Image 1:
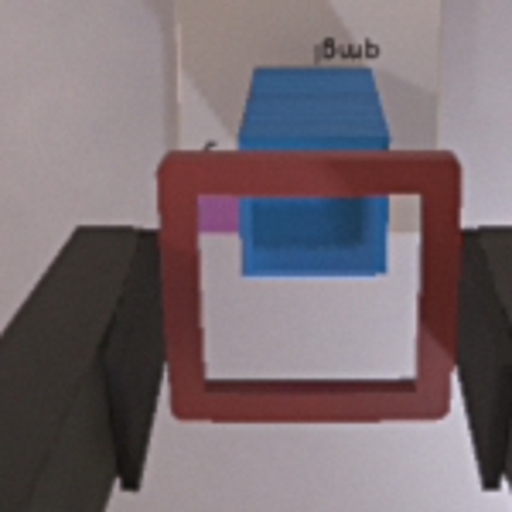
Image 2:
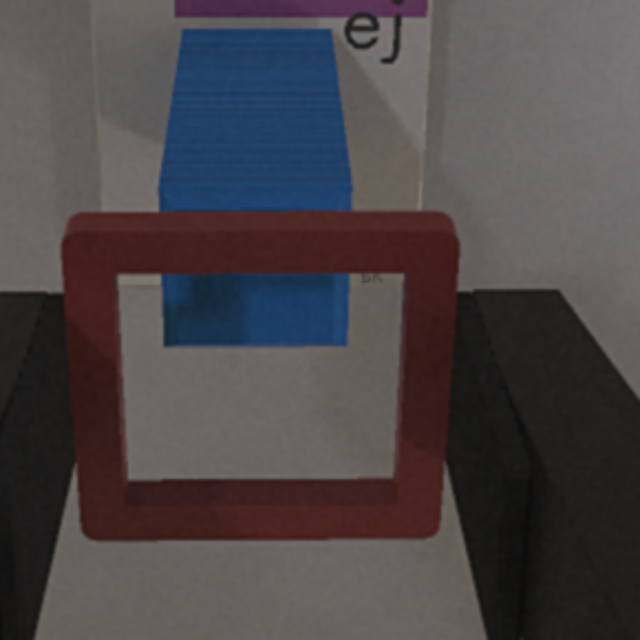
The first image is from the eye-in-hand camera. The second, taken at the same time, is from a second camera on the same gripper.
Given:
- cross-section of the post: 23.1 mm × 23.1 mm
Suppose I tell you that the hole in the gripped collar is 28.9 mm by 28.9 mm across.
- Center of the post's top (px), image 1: (313, 212)
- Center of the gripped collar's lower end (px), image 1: (309, 286)
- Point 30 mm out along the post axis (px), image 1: (315, 296)
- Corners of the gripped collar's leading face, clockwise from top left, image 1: (159, 148), (459, 148), (446, 405), (174, 406)
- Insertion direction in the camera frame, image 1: [-0.02, -0.18, 0.98]
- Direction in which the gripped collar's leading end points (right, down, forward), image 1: [-0.02, -0.18, 0.98]
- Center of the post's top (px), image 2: (255, 278)
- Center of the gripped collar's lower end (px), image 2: (261, 370)
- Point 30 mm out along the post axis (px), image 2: (254, 447)
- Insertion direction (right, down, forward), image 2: [-0.02, -0.39, 0.92]
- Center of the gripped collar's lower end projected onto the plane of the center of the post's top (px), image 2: (261, 259)
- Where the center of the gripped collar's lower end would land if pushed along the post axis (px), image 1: (309, 228)
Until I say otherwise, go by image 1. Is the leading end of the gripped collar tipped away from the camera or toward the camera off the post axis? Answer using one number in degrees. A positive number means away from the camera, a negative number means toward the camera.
0
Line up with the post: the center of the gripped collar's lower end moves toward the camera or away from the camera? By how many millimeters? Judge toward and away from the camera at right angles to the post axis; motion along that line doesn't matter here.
Toward, 2.6 mm
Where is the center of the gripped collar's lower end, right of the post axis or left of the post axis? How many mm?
Left, 0.7 mm
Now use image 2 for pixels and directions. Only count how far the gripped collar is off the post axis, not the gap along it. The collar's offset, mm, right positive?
0.7 mm
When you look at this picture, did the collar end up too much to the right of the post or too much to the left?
right
